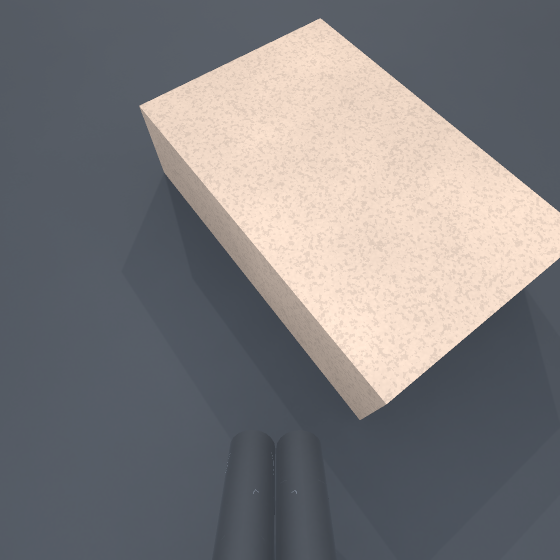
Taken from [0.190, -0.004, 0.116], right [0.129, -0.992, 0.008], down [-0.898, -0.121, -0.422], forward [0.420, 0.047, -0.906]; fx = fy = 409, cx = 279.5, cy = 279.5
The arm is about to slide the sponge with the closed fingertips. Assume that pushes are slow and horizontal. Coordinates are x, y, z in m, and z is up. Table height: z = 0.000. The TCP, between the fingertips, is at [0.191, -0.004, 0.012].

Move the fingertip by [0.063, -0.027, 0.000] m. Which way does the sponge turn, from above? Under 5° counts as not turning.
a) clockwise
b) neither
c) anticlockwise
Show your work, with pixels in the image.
The push goes from [275, 465] to [396, 245].
In the image, it goes mostly up.
The center of mass is at [338, 198]. Projected to the push's height, it's at [337, 202].
The push's line passes right of the center of mass.
Pushing up, right of the center of mass, turns it counterclockwise.
Answer: c
